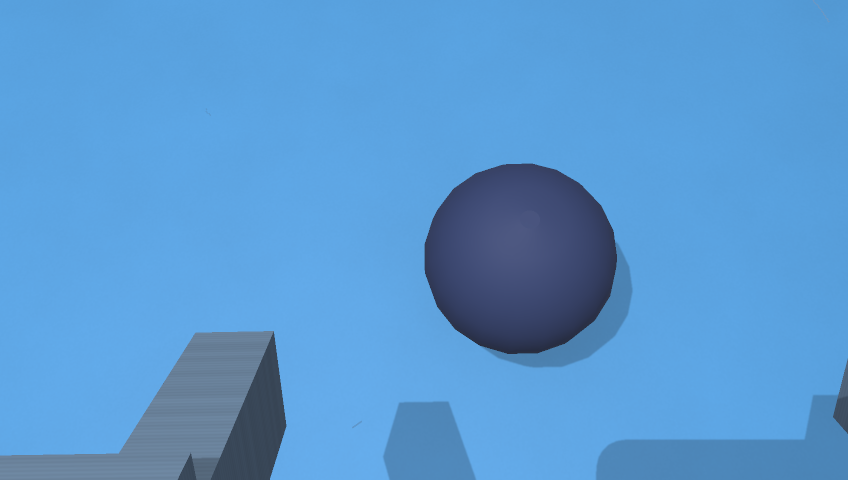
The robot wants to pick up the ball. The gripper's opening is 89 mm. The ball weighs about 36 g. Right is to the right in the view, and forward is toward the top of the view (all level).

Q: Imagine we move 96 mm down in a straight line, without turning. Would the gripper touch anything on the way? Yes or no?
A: Yes
